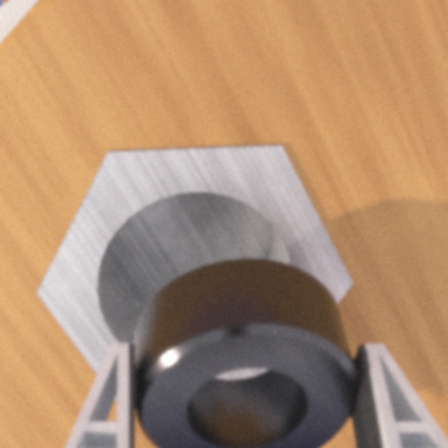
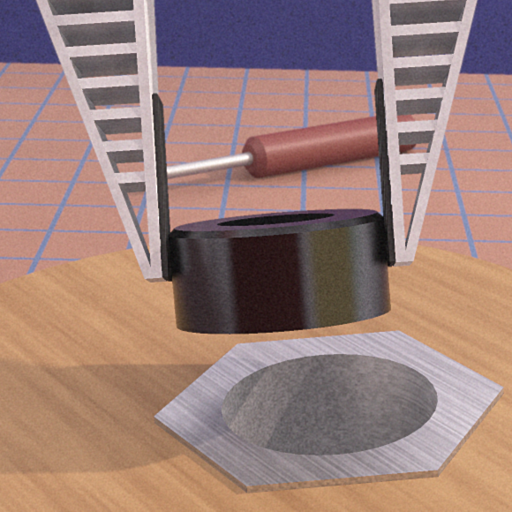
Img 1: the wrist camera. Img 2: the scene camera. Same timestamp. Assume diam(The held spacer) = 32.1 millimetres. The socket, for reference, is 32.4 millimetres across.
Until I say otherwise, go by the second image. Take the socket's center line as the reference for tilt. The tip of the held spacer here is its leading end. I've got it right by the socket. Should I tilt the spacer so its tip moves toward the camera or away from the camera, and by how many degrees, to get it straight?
Tip away from the camera, 17.1°
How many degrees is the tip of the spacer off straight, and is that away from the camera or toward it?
17.1°, toward the camera
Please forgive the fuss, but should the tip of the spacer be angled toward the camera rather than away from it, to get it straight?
No
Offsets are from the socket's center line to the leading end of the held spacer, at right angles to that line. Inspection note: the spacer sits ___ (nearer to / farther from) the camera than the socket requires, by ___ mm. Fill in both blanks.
Farther from, 3.1 mm
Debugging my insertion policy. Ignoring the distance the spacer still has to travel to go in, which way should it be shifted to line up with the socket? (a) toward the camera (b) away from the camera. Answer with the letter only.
a
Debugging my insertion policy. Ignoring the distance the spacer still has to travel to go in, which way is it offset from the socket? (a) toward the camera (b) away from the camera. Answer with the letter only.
b
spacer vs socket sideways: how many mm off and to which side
6.0 mm, left
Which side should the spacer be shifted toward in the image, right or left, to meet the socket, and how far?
Right, 6.0 mm
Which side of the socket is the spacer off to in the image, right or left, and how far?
Left, 6.0 mm
